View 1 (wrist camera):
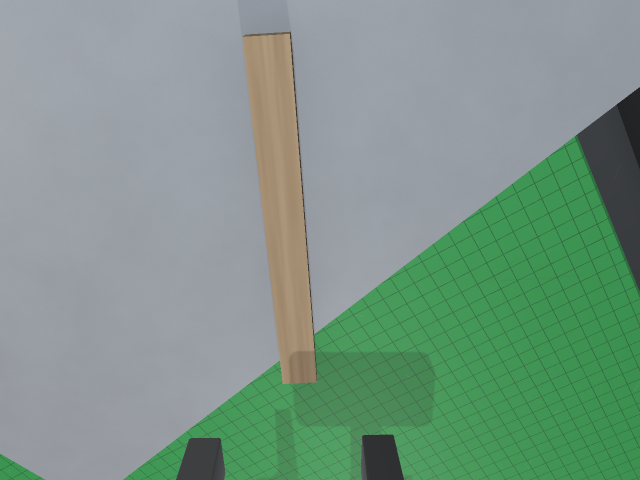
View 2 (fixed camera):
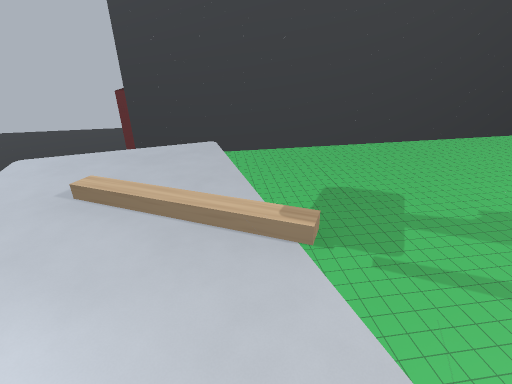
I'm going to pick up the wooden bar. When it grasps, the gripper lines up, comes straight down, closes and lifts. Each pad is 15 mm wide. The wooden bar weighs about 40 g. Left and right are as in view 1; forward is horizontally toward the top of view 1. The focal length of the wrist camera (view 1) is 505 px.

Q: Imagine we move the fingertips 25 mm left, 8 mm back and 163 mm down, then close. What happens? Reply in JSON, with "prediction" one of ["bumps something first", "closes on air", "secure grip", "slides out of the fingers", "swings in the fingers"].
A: {"prediction": "bumps something first"}
